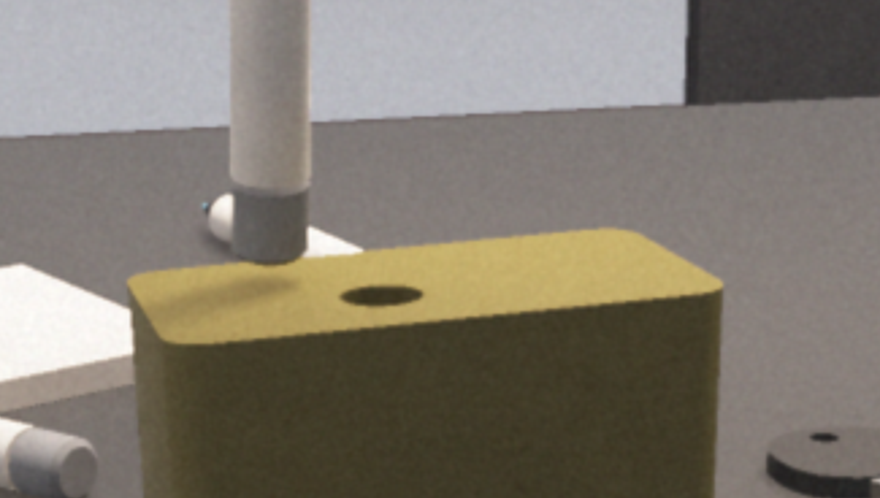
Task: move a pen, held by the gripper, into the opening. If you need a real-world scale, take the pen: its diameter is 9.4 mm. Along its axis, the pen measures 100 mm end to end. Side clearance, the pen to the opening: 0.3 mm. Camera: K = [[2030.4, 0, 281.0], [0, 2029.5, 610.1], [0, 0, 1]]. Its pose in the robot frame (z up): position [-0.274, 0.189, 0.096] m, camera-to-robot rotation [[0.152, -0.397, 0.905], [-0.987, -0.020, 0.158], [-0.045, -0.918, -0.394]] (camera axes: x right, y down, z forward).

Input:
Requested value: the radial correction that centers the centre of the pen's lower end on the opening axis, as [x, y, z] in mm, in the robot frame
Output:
[-5.9, -14.1, 0.0]
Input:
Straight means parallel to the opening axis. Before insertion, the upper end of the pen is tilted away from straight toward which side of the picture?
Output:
Right
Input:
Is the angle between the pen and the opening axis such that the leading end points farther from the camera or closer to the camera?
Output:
Farther
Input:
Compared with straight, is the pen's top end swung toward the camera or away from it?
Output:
The top end is swung toward the camera.
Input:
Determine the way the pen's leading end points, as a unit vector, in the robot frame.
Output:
[0.13, 0.07, -0.99]
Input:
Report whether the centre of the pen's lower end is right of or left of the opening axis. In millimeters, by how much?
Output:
Left, 13.1 mm
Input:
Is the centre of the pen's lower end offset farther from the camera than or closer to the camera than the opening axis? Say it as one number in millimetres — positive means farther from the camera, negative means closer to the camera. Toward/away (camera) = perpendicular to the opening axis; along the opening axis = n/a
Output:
+7.9
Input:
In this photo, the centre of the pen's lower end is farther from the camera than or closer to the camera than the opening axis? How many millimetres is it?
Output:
Farther, 7.9 mm
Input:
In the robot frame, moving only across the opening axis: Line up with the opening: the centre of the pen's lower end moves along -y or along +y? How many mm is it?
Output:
-y, 14.1 mm
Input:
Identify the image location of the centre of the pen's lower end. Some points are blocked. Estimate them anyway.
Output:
(270, 254)
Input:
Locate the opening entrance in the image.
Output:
(381, 295)
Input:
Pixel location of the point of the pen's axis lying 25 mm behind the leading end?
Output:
(270, 48)
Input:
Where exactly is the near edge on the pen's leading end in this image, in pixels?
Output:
(269, 266)
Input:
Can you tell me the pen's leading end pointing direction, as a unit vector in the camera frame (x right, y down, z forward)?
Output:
[0.00, 0.85, 0.52]
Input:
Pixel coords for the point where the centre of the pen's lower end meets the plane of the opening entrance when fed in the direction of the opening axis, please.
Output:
(271, 283)
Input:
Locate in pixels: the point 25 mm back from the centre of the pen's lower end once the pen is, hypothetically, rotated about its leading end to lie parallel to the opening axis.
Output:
(260, 42)
